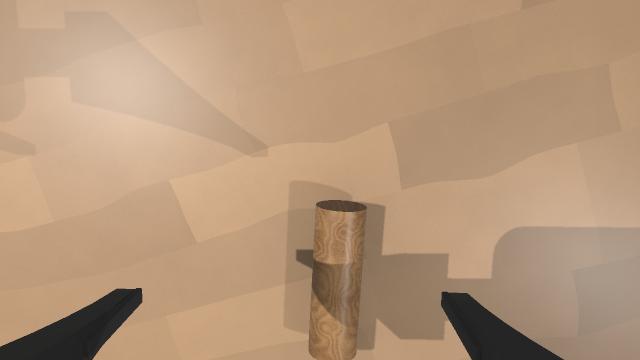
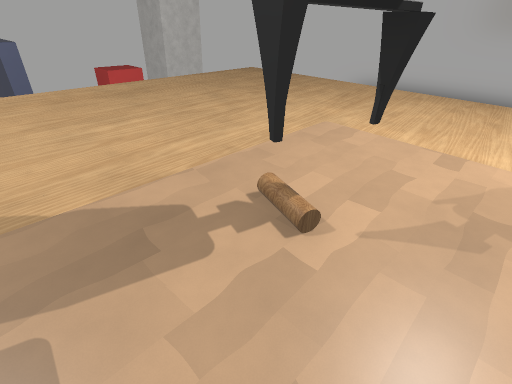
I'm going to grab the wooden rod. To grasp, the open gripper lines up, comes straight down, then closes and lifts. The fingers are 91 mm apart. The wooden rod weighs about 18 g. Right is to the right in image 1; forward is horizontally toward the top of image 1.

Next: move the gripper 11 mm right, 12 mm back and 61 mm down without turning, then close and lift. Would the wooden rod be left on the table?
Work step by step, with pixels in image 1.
Open fingertips: (224, 262) and (429, 264)
Their height above the table: 21 mm
Way in: clear.
The fingers overlap it by 2 mm from their tips.
They meet a corner or a slope.
That's too steep for friction to hold.
Answer: Yes.

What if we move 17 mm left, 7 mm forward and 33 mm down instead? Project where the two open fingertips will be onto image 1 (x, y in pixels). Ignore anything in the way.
(130, 239) and (373, 241)

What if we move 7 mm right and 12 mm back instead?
(168, 330) and (463, 334)
